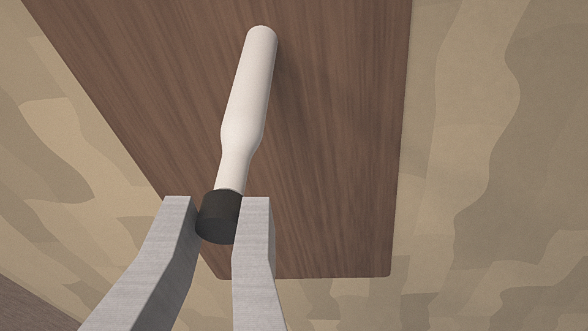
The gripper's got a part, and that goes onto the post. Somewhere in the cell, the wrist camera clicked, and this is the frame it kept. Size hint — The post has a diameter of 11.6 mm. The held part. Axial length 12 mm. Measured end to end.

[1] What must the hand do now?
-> It's lined up and straight, so guide it straight on.
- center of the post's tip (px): (227, 196)
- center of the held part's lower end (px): (226, 203)
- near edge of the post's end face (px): (229, 187)
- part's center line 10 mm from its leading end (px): (221, 226)
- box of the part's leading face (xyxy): [202, 188, 249, 216]
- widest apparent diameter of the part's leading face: 48 px
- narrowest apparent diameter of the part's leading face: 27 px
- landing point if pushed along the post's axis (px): (227, 196)
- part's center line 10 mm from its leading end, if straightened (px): (221, 226)
